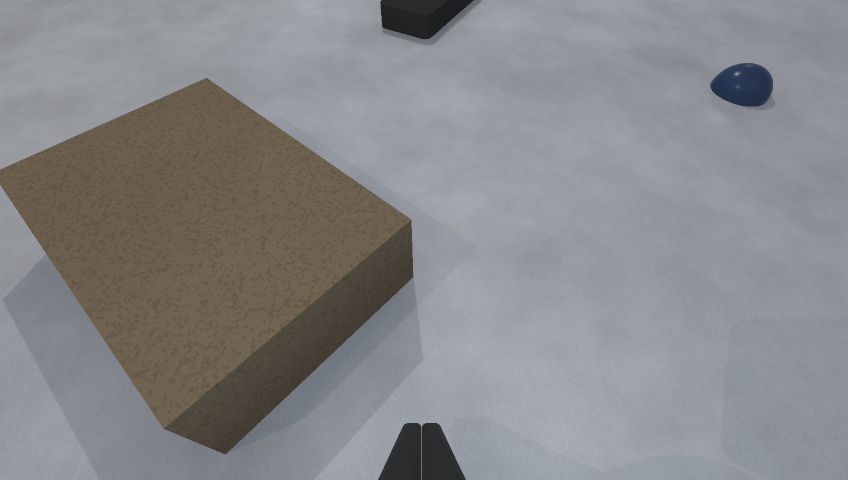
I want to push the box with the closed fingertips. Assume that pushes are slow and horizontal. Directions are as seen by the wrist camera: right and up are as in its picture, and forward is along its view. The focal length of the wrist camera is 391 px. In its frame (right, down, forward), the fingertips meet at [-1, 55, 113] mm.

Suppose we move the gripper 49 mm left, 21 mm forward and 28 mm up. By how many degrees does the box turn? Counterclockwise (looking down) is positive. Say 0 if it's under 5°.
0
